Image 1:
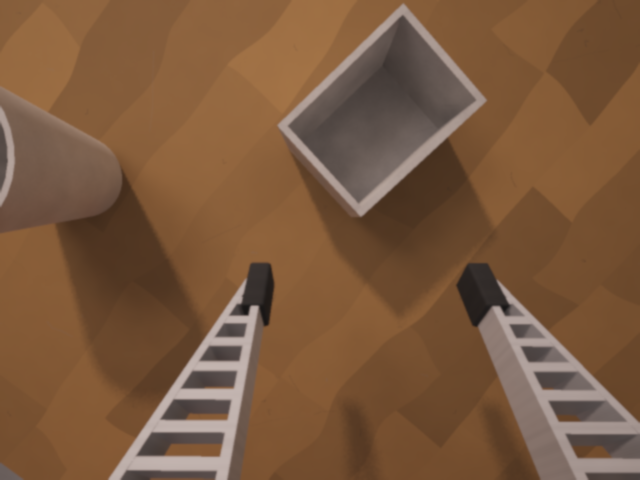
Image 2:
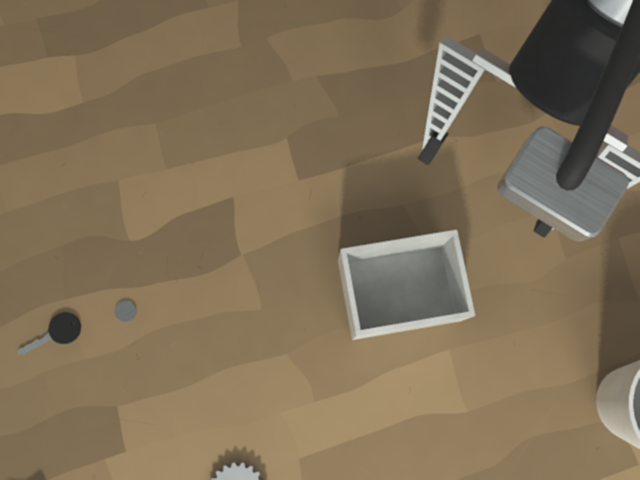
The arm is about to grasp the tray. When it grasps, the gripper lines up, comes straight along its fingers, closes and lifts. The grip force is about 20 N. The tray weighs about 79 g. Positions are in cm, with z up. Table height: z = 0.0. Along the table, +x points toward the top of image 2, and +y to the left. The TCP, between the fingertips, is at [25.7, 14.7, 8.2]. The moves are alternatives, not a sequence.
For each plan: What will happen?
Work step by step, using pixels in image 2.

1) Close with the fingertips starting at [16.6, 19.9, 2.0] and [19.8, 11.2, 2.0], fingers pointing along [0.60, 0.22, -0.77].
Open fingertips: [407, 318] and [510, 280]
Their height above the table: 2.0 cm
Way in: a finger hits the tray at [414, 326].
Answer: A finger hits the tray on the way in.

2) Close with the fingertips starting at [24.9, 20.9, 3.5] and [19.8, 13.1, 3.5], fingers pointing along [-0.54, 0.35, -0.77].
Open fingertips: [395, 216] and [491, 277]
Their height above the table: 3.5 cm
Way in: clear.
The fingers overlap it by 2.4 cm from their tips.
They meet a corner or a slope.
That's too steep for friction to hold.
Answer: It slips out as the fingers close.
